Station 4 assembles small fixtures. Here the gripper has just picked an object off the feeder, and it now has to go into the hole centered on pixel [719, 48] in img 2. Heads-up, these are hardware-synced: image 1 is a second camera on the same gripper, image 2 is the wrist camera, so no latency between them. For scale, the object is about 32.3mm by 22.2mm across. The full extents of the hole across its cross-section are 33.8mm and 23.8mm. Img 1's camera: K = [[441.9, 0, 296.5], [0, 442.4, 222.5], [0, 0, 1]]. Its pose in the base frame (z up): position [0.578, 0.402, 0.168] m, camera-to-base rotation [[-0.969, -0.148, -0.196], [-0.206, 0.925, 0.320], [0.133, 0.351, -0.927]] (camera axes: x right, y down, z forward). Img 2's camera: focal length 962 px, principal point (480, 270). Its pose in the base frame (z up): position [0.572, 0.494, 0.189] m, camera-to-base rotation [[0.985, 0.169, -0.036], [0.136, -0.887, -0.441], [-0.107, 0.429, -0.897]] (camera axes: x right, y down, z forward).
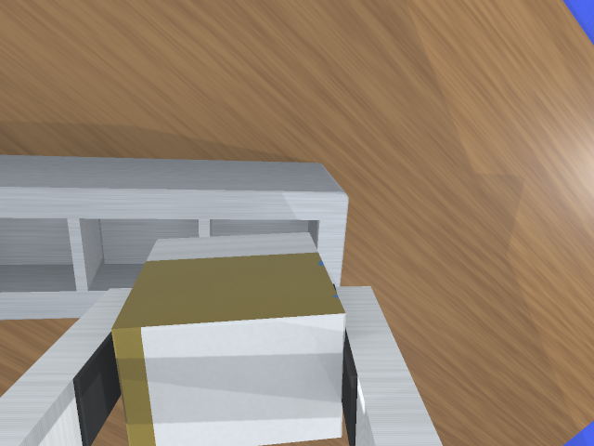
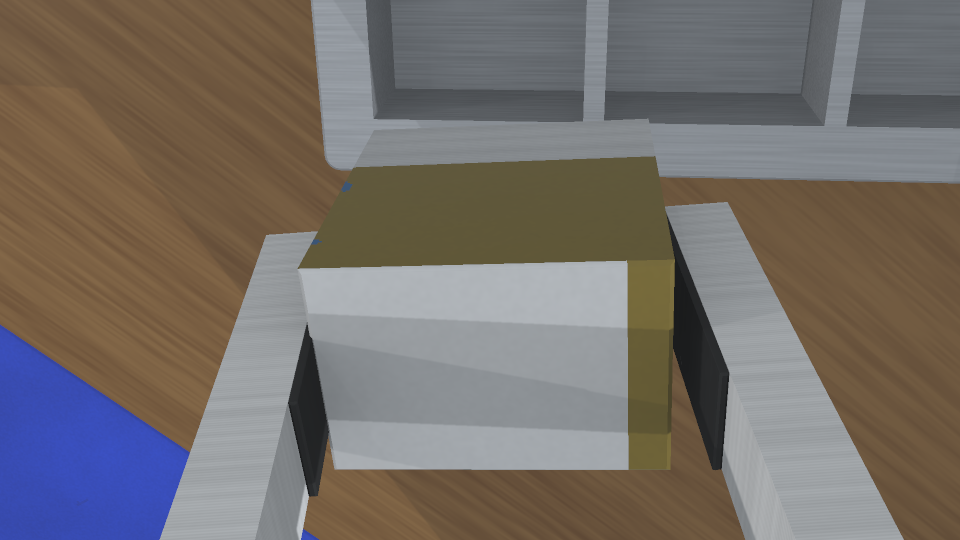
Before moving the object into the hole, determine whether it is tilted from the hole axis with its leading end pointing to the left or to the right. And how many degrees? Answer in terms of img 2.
left, 1 degree
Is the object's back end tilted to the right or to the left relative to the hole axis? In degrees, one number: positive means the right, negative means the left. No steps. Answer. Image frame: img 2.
1
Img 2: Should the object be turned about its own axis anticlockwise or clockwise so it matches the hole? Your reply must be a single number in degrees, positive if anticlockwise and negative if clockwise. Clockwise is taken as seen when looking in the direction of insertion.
-3
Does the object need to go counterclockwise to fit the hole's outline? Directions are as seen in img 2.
No
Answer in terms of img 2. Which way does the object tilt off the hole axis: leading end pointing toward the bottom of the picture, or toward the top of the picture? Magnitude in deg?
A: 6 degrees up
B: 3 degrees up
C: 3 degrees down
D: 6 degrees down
B
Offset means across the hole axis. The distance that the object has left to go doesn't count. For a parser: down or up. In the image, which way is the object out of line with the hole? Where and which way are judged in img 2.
down
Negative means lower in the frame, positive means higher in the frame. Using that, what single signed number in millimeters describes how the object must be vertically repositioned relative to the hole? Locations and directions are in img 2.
+11.8 mm
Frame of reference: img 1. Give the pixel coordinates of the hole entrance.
(142, 255)
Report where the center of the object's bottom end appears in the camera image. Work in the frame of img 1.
(237, 281)
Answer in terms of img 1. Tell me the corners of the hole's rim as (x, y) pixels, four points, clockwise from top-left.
(79, 218), (198, 219), (200, 289), (87, 291)
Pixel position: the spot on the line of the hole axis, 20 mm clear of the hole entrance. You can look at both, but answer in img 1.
(128, 287)
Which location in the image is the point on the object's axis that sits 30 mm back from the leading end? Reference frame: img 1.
(236, 363)
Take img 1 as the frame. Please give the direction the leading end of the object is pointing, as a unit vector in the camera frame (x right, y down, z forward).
[-0.12, -0.31, 0.94]
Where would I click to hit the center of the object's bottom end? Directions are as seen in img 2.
(514, 209)
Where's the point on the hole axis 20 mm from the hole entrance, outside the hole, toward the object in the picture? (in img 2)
(737, 82)
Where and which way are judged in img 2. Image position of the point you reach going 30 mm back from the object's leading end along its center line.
(495, 339)
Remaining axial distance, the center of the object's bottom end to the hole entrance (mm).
38.9 mm
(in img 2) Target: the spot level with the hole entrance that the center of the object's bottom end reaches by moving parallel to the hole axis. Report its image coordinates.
(532, 118)
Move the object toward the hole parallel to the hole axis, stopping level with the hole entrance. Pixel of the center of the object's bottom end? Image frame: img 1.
(236, 221)
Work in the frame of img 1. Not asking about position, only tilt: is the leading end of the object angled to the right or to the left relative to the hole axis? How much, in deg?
right, 1 degree
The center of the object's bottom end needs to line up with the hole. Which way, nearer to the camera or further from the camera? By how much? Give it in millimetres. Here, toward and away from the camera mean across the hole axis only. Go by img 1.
further, 17.7 mm
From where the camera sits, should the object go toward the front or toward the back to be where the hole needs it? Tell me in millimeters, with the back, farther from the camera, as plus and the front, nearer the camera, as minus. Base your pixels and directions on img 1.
+17.7 mm
